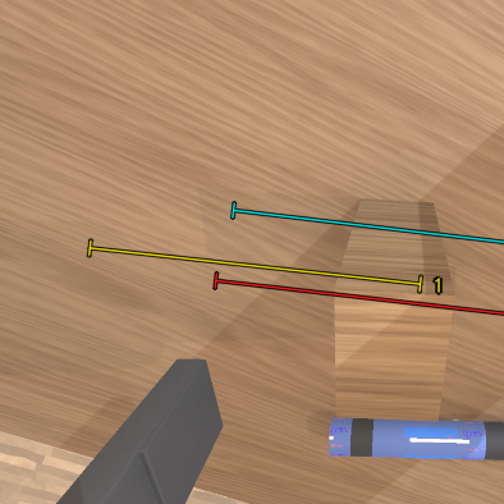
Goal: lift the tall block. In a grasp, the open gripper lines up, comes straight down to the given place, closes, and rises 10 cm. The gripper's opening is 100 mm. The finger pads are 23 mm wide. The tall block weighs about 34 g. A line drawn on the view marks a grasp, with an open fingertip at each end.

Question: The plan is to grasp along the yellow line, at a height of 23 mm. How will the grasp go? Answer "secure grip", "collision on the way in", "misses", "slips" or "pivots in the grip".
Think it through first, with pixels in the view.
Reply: Open fingertips: (89, 248) and (420, 284)
Way in: a finger hits the tall block at (436, 329).
Answer: collision on the way in
